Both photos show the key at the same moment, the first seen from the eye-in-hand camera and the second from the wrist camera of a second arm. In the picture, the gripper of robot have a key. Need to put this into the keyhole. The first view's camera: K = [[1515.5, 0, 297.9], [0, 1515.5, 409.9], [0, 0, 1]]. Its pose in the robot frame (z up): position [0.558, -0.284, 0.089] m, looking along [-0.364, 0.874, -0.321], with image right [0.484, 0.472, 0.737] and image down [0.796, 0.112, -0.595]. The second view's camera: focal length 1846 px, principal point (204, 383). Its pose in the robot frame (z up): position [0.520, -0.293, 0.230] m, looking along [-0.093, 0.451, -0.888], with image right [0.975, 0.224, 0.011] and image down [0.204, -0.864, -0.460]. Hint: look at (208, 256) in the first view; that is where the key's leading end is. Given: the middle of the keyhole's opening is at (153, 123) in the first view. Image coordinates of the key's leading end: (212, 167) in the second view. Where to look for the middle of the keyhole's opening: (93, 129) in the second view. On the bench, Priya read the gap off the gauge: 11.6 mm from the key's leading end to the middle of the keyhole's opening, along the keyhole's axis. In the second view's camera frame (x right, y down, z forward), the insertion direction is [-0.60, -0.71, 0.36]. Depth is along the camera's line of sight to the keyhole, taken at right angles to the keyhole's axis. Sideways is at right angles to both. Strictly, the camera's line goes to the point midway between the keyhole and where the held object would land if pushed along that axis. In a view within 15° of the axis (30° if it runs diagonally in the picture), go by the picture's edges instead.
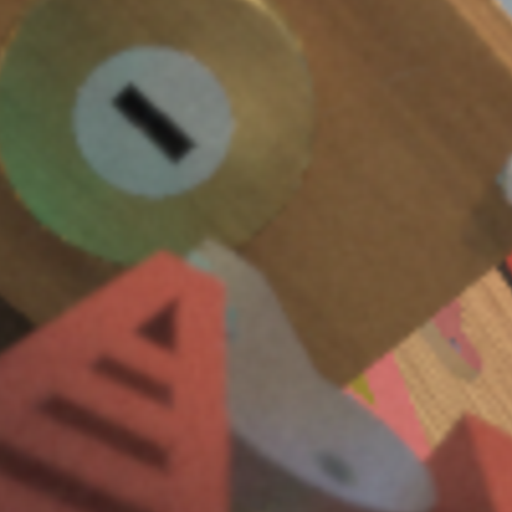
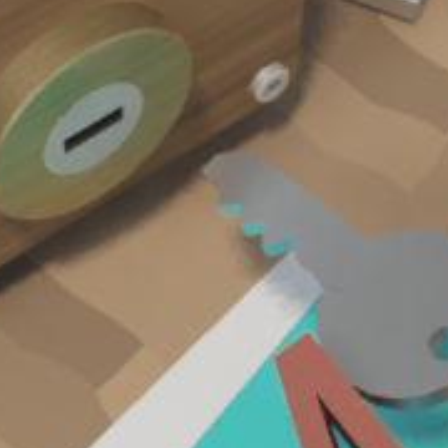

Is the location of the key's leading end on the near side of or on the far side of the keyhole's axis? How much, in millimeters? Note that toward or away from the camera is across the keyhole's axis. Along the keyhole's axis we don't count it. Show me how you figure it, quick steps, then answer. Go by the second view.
The second view: tip at (212, 167), keyhole at (93, 129)
The first view: tip at (208, 256), keyhole at (153, 123)
Let g be the gap along the axis, d the offset away from the second view's camera, and s the offset to the right in the second view
s ≈ 7.5 mm
In the second view it looks 12.5 mm out along the axis: 0.87 g + 0.49 d - 0.01 s = 12.5
In the first view it looks 11.1 mm out along the axis: 0.37 g + 0.87 d + 0.33 s = 11.1
Solving: g = 11.7 mm, d = 5.0 mm
So: Far side, 5.0 mm
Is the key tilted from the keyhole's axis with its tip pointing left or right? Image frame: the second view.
Left
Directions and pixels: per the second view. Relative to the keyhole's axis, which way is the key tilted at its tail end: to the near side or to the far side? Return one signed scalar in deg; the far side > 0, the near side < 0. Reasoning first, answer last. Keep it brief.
If it were straight, the key would be seen about 64° from end-on
It's seen about 58° from end-on
Its tail end leans 64 - 58 = 6° to the near side, so its tip points to the far side
So: -6
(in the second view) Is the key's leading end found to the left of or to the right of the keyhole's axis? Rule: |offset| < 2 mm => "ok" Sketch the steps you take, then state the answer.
Tip at (212, 167), keyhole at (93, 129)
Gap along the axis ≈ 11.6 mm
Pushed straight in, it lands at (154, 102)
Its miss has a component of 63.3 px right
Scale that way ≈ 8.39 px/mm
Offset = 63.3 / 8.39 = 7.5 mm
So: Right
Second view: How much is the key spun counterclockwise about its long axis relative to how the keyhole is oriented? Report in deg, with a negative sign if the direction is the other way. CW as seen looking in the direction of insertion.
16
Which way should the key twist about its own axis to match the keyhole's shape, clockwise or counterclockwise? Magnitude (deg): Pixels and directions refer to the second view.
Clockwise, 16 deg
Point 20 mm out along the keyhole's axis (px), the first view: (149, 217)
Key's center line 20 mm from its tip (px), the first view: (260, 363)
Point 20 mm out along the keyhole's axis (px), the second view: (194, 245)
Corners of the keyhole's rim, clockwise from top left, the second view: (63, 140), (122, 104), (123, 119), (64, 154)
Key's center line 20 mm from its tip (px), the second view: (331, 259)
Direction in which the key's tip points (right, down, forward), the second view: [-0.67, -0.58, 0.47]
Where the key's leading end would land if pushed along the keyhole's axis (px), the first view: (206, 200)
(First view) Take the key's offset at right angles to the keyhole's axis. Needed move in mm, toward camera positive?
7.6 mm
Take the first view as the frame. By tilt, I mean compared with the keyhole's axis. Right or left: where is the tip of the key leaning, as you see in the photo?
left
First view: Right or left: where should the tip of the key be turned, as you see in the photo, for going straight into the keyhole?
right
